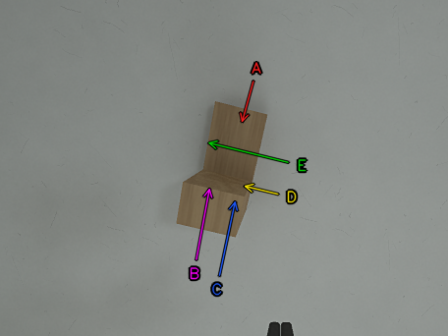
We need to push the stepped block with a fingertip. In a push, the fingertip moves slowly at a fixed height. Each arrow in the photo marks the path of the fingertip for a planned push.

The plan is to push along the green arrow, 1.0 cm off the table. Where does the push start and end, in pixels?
From [288, 162] to [209, 142]

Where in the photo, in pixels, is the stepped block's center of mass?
[224, 180]

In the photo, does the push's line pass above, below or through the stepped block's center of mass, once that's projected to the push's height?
Above it

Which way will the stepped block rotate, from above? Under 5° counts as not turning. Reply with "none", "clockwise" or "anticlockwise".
anticlockwise
